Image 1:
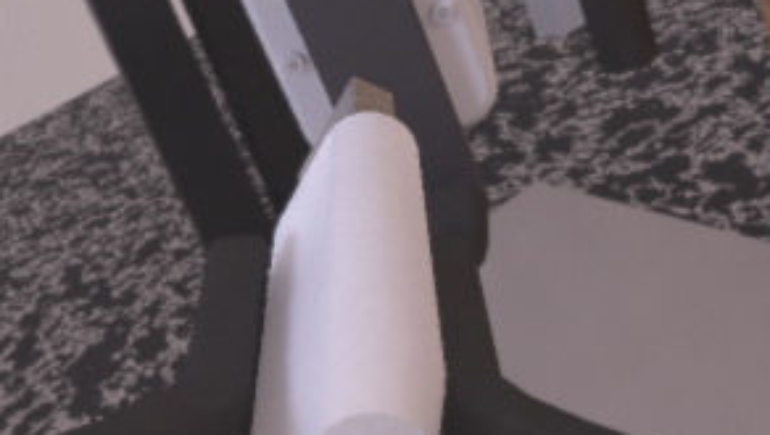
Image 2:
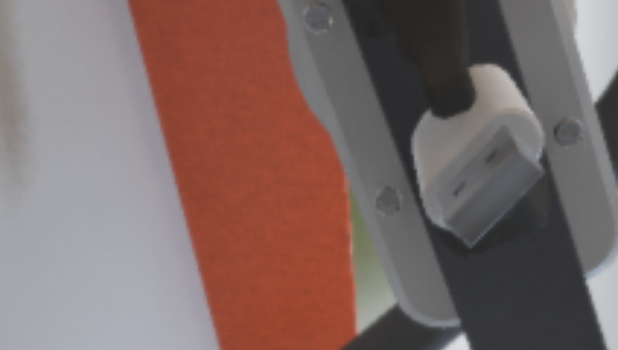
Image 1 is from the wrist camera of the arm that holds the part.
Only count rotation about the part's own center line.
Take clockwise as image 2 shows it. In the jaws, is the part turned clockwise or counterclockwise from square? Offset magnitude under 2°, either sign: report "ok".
Counterclockwise
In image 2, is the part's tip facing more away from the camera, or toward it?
Toward
